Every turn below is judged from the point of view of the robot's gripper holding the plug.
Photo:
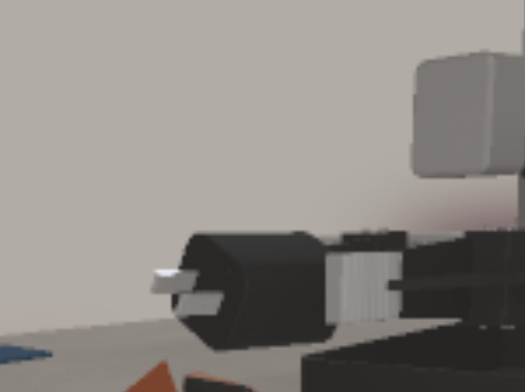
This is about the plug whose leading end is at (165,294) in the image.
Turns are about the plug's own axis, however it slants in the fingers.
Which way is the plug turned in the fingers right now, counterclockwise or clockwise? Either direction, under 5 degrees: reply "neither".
counterclockwise
